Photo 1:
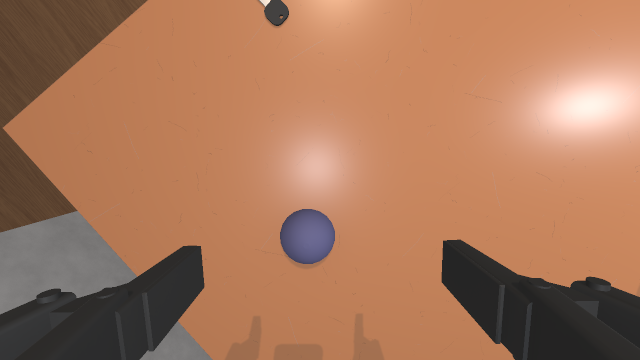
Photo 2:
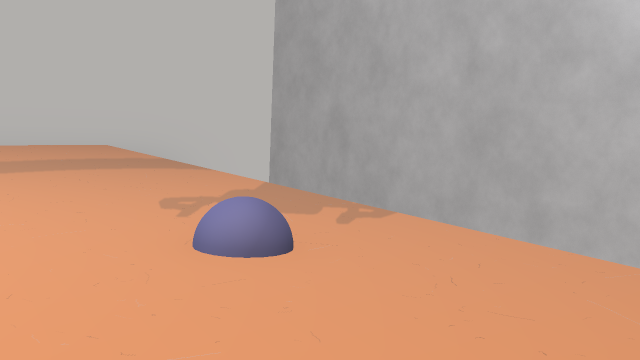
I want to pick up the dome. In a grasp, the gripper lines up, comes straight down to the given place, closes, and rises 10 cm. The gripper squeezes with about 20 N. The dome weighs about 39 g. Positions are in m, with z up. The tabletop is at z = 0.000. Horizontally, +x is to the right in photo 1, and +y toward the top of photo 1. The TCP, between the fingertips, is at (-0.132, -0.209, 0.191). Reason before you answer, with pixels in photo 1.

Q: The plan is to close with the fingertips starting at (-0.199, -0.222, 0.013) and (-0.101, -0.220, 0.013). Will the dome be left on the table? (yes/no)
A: Open fingertips: (257, 201) and (348, 199)
Their height above the table: 0.013 m
Way in: clear.
Between the pads: nothing. They close 0.006 m to the side of it.
Answer: yes
